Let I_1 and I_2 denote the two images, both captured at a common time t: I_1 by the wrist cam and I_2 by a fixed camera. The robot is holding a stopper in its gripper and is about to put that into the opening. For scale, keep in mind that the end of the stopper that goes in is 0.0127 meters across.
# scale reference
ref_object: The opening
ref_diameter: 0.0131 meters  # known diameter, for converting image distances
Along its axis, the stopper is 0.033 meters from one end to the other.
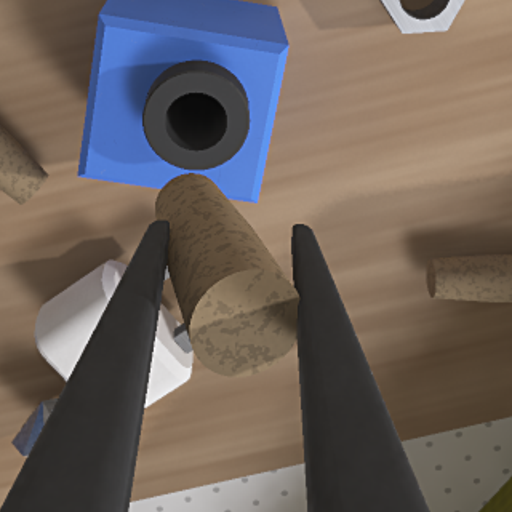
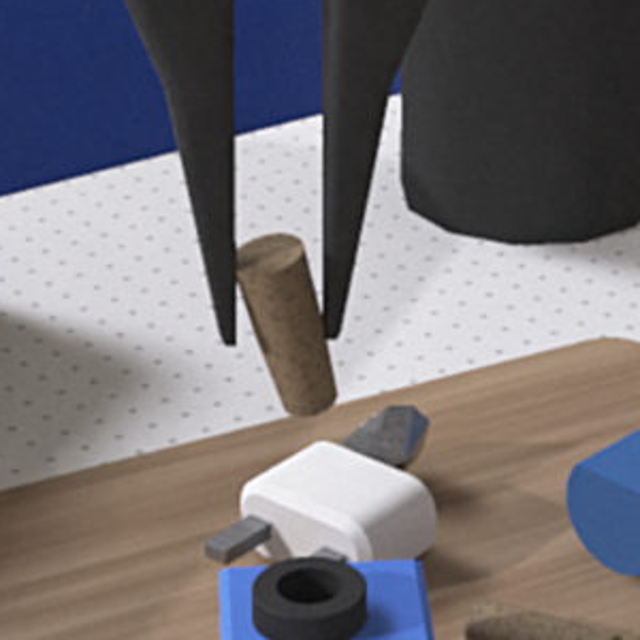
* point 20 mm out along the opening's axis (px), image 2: [308, 497]
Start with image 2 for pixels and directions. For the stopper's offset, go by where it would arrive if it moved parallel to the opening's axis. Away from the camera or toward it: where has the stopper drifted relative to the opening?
Toward it
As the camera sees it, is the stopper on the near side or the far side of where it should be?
the near side
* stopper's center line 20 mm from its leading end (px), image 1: [220, 268]
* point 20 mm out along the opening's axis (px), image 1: [193, 162]
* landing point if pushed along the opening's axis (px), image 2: [313, 596]
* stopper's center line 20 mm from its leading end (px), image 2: [284, 312]
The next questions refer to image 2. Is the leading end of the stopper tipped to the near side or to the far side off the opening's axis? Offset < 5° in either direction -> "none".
far side
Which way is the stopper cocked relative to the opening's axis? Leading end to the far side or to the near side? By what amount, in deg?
6° to the far side
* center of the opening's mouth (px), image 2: [309, 585]
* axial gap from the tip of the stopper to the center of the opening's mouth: 43 mm
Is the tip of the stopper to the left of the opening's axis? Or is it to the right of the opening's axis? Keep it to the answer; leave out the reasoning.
right
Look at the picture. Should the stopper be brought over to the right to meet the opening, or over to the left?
left
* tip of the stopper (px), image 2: [310, 400]
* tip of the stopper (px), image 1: [188, 205]
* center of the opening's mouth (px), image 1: [196, 121]
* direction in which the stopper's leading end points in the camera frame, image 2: [0.16, 0.81, 0.57]
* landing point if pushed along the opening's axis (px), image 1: [196, 104]
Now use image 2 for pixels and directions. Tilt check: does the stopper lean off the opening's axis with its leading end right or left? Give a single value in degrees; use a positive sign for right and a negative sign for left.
13
